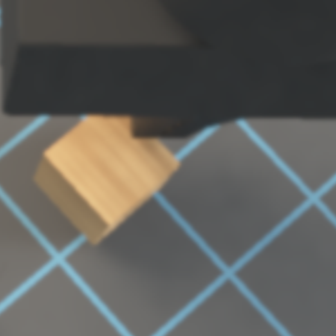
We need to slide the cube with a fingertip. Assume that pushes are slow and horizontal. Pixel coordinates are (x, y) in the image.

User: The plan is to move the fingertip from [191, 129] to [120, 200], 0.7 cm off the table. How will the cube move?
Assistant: It slides, and turns clockwise by about 40° (seen from above).
